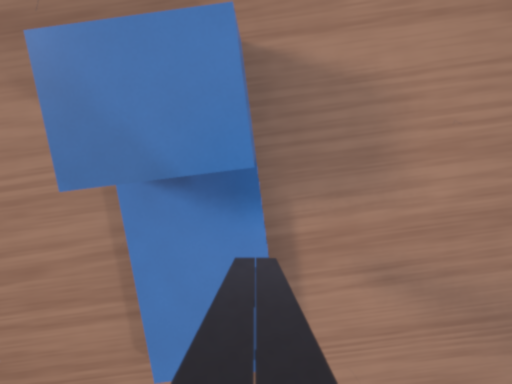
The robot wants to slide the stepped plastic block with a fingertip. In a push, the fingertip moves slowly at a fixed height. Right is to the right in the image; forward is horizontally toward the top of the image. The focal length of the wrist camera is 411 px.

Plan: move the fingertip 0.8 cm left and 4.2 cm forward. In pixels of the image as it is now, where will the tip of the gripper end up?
(229, 132)

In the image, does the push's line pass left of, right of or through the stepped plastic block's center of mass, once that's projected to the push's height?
Right of it

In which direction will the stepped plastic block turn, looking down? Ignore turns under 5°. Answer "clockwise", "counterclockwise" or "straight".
counterclockwise

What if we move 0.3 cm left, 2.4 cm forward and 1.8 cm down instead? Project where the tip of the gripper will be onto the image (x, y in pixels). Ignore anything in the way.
(248, 183)

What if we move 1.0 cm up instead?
(255, 280)

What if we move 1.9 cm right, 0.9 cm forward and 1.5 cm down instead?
(310, 228)

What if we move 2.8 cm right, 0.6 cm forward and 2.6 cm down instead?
(331, 225)

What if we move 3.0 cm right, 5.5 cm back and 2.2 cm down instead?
(334, 381)
